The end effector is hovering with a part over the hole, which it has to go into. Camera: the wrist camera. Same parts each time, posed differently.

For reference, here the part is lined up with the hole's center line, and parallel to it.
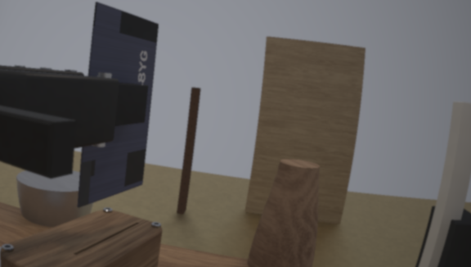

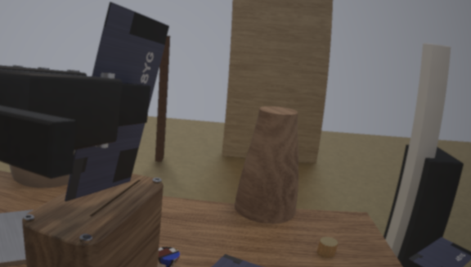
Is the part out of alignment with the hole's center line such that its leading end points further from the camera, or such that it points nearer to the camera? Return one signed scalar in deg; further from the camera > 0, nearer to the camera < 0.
-2
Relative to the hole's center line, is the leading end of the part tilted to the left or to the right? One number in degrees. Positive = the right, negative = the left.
-12
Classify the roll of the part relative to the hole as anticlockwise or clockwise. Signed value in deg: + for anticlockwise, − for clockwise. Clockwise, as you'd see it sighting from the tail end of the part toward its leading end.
-5
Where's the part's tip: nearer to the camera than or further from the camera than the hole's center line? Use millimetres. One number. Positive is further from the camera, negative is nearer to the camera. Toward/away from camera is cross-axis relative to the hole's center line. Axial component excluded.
-16.5
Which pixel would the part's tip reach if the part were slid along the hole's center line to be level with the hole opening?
(100, 209)

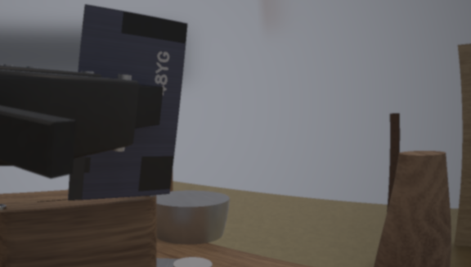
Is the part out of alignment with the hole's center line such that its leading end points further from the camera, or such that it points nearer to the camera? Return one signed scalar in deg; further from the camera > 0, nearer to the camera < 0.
7
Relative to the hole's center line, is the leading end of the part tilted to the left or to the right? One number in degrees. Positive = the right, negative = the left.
-6
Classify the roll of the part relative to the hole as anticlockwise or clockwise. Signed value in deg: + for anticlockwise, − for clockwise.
2
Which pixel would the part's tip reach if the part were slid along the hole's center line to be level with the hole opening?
(122, 203)

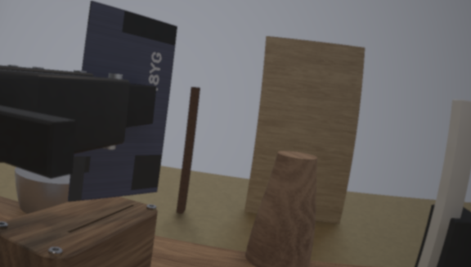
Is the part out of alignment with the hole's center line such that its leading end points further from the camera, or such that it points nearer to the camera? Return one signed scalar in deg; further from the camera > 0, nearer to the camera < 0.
-2
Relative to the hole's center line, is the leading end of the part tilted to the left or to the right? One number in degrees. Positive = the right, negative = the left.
-1
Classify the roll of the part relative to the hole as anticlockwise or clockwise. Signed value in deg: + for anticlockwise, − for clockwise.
-17
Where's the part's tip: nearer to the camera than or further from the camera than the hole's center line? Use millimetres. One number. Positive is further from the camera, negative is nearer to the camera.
-5.9
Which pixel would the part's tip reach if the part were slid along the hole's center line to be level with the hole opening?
(114, 222)

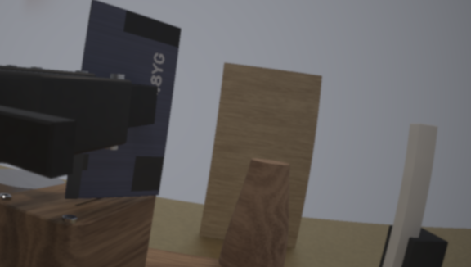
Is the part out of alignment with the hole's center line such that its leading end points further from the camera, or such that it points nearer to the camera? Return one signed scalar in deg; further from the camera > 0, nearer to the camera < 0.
0
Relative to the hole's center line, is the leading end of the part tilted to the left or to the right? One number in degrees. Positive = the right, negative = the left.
0
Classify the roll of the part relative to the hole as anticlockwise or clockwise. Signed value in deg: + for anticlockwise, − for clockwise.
-27
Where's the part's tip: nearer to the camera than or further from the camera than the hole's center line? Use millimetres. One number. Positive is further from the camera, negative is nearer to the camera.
-5.4
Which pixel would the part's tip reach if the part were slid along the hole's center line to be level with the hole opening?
(115, 200)

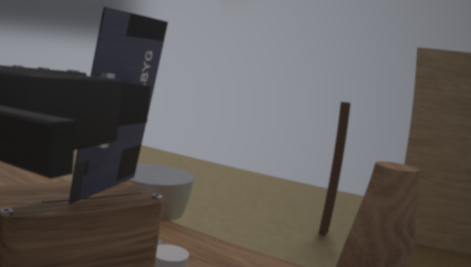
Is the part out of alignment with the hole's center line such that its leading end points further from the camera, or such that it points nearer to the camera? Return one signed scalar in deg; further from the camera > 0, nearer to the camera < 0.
8
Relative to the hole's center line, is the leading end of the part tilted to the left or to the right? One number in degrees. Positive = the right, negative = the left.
-6
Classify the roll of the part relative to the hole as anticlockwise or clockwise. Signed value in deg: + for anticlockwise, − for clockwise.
24
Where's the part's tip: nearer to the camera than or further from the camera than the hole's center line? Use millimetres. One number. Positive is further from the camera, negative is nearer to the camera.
7.2
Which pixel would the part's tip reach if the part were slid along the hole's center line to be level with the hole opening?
(104, 194)

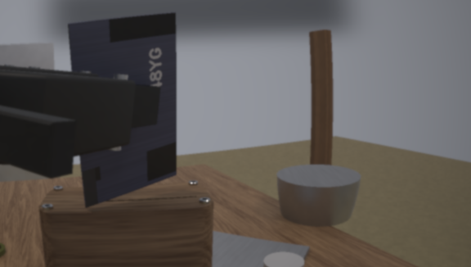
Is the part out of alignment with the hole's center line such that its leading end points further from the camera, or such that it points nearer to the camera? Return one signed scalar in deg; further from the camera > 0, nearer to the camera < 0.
15
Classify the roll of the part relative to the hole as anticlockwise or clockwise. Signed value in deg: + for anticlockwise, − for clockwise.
30
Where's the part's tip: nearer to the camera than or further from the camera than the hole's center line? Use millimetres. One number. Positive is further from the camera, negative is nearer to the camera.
-0.2
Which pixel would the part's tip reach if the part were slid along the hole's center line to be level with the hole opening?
(133, 199)

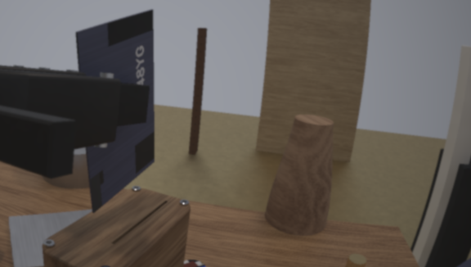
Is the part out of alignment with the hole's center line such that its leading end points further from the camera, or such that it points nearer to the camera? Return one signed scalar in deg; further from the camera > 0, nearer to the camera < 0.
11
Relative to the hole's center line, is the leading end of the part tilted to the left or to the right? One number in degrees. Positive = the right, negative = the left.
4
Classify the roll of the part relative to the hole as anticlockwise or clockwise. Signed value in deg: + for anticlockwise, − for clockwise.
-2
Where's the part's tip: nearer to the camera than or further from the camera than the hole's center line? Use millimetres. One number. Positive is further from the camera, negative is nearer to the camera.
5.7
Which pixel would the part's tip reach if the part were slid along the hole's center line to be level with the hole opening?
(125, 214)
